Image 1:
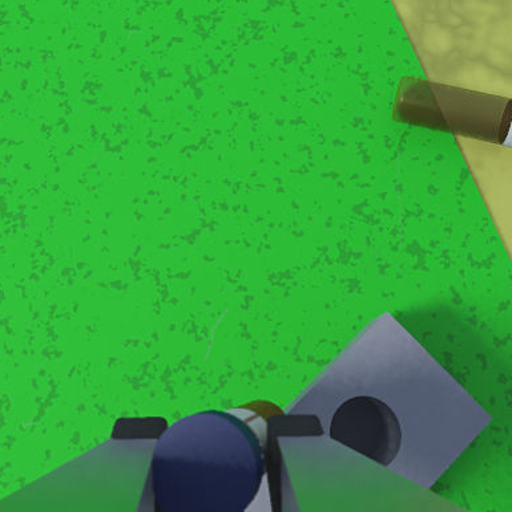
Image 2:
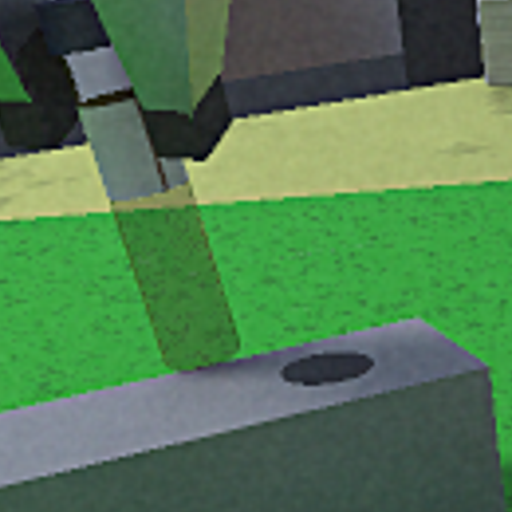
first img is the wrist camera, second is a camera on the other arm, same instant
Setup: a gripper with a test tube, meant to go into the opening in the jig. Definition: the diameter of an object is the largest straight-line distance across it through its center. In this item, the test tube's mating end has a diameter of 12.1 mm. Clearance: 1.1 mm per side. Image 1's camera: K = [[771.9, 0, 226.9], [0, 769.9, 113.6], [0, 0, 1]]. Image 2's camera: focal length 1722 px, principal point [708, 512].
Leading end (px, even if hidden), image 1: [261, 430]
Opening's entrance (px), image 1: [365, 433]
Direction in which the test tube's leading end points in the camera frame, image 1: [0.18, 0.29, 0.94]
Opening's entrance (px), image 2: [327, 368]
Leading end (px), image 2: [204, 358]
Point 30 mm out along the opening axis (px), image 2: [297, 178]
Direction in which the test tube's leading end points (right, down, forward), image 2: [0.18, 0.89, 0.43]
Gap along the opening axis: 0.9 mm
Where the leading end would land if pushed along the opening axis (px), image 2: [205, 363]
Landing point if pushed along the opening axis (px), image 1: [261, 430]
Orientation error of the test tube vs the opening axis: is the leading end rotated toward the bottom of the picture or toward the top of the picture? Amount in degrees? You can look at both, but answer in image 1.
1 degree up
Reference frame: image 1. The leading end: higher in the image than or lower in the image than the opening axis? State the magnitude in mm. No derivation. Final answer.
0.4 mm higher
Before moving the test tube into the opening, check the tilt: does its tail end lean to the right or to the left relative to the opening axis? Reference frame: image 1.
Left
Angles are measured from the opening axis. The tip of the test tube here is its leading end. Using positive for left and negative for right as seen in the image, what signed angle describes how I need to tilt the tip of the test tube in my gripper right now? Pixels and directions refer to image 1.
7°
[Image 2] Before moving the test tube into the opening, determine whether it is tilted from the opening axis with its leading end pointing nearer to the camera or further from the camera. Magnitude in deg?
2 degrees nearer
